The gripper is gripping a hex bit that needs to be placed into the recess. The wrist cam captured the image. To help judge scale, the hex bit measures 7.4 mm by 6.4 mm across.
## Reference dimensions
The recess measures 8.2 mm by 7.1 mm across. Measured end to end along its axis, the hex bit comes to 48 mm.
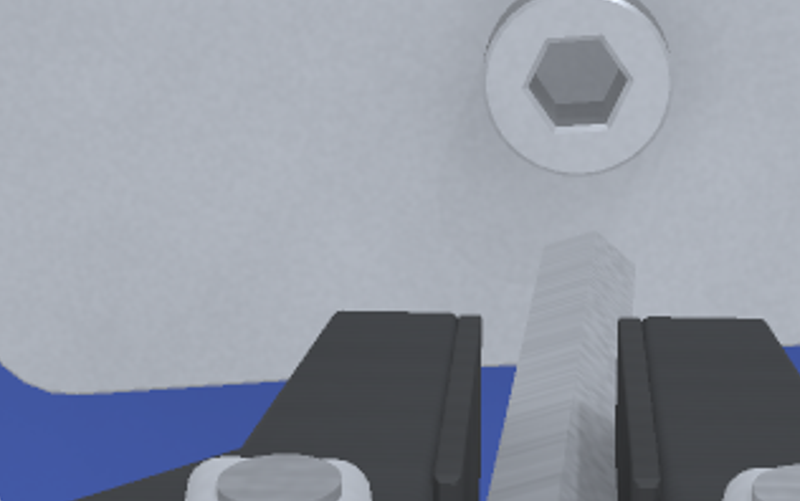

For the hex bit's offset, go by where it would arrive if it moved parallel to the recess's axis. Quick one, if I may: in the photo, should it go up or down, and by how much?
Up, 8.1 mm
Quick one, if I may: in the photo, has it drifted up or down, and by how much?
Down, 8.1 mm
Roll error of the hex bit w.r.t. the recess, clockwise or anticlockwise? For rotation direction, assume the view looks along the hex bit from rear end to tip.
anticlockwise
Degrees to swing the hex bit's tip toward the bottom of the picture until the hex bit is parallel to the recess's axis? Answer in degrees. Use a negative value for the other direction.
0
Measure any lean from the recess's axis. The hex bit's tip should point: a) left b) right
a
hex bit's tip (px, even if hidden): (584, 278)
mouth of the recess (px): (577, 84)
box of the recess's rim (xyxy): [530, 40, 624, 128]
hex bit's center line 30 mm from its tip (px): (558, 458)
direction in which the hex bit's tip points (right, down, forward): [0.07, -0.23, 0.97]
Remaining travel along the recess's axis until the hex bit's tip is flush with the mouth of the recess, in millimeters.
Can't tell exactly from nearly end-on: roughly 18 to 34 mm. A look from the side would settle it.
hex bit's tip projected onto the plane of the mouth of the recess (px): (580, 180)
